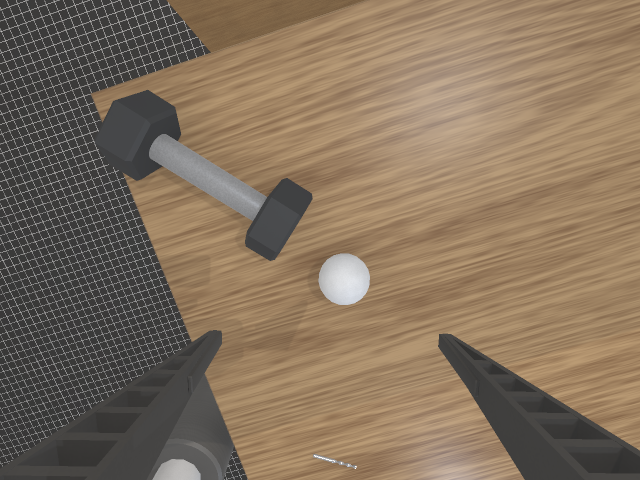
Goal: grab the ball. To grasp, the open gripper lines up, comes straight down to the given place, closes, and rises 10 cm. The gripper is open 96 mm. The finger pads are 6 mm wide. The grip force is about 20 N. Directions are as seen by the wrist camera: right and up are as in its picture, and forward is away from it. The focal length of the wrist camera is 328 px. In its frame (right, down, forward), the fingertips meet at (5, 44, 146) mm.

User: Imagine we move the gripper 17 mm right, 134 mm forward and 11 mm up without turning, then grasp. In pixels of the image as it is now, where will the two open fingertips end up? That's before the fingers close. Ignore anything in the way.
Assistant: (288, 277) and (401, 278)

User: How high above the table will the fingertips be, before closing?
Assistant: 42 mm

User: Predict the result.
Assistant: It slips out of the fingers as they lift.

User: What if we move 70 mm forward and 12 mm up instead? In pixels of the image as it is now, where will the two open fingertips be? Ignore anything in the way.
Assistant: (253, 287) and (400, 289)

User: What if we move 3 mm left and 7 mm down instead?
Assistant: (214, 353) and (430, 356)

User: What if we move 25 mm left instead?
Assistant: (166, 336) and (382, 340)

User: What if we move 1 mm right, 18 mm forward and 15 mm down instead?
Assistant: (234, 355) and (427, 358)

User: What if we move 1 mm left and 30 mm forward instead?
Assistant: (237, 320) and (416, 323)

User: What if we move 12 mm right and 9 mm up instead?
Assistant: (250, 317) and (466, 320)

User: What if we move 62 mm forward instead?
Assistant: (251, 308) and (403, 310)

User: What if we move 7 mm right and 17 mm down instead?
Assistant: (238, 374) and (454, 377)
